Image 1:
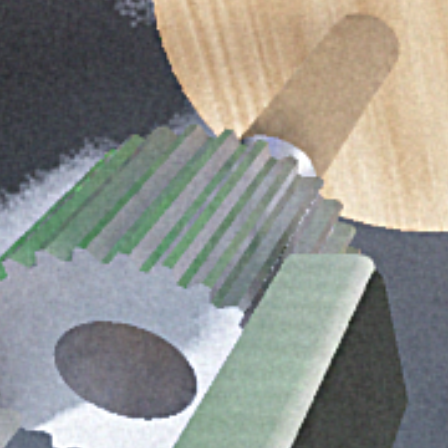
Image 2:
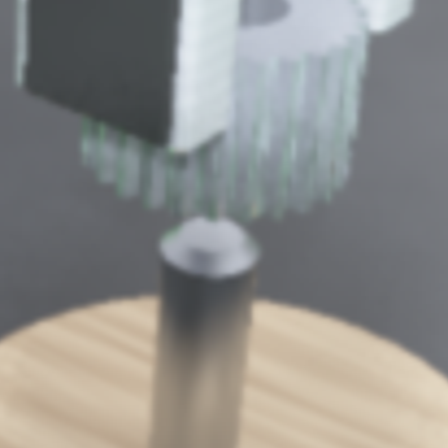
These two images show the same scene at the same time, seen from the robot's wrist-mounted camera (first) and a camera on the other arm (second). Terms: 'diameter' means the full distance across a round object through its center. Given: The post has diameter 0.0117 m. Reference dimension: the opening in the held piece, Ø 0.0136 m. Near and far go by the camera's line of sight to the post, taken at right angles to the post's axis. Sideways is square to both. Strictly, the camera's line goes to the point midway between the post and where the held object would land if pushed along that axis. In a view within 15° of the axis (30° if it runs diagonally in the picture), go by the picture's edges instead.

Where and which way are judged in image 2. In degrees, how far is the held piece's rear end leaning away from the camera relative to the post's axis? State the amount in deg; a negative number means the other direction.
0
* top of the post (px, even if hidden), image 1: (264, 182)
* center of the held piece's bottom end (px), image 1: (224, 235)
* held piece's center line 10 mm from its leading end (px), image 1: (178, 300)
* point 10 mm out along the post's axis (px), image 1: (225, 236)
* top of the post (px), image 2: (211, 234)
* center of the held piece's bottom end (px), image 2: (215, 152)
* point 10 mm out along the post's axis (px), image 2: (217, 161)
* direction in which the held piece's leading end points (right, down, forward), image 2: [-0.09, 0.90, 0.42]
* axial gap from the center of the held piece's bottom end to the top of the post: 10.7 mm
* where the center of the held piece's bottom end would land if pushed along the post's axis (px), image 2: (209, 230)
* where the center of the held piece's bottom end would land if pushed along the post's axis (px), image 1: (266, 178)
